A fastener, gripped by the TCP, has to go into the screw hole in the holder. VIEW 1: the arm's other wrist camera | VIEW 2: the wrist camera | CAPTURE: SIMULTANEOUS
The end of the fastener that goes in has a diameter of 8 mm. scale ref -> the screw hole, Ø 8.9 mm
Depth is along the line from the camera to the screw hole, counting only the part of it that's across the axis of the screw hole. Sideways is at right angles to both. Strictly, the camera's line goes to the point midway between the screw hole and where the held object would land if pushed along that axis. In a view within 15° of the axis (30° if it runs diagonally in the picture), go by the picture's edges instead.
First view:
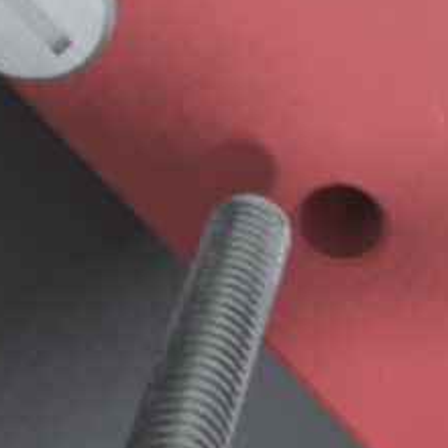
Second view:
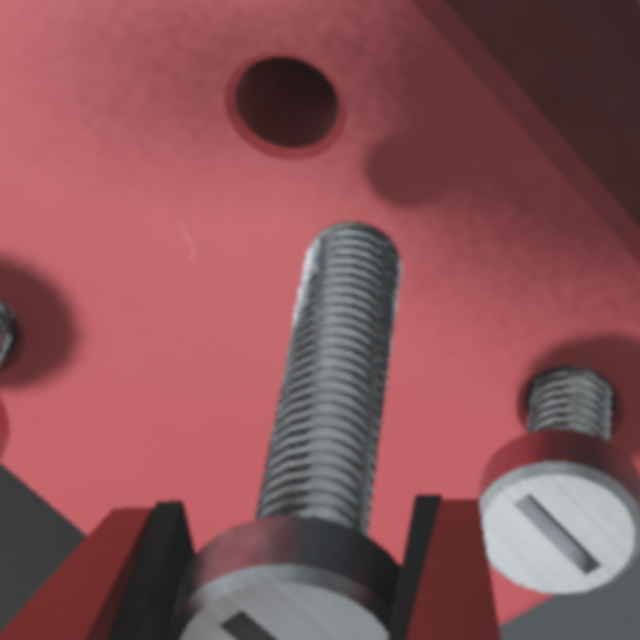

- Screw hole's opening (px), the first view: (340, 226)
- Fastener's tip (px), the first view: (251, 228)
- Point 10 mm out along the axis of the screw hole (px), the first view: (333, 276)
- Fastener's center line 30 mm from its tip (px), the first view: (187, 417)
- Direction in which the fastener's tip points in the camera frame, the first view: [0.02, -0.61, 0.79]
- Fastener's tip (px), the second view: (355, 259)
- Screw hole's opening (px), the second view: (285, 107)
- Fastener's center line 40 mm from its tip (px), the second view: (306, 556)
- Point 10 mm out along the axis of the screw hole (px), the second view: (265, 162)
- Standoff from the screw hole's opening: 13.4 mm
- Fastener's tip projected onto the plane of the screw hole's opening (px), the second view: (376, 181)
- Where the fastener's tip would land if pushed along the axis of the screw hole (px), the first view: (266, 162)

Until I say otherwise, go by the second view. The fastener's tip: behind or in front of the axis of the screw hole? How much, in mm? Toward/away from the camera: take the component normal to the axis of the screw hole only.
Behind, 4.3 mm

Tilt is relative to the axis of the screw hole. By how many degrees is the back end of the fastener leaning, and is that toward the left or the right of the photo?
3°, toward the right.

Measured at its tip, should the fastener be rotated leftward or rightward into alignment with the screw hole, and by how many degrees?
Rightward, 3°

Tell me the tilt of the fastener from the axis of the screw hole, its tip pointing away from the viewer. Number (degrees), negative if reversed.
2

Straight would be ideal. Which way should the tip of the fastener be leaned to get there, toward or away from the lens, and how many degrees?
Toward the lens, 2°

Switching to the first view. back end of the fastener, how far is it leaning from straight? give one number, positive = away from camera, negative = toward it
+2°

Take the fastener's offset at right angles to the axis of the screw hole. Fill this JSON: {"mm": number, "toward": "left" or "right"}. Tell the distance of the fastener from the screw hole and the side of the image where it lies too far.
{"mm": 8.6, "toward": "left"}

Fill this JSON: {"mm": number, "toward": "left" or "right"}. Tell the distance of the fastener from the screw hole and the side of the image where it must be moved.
{"mm": 8.6, "toward": "right"}
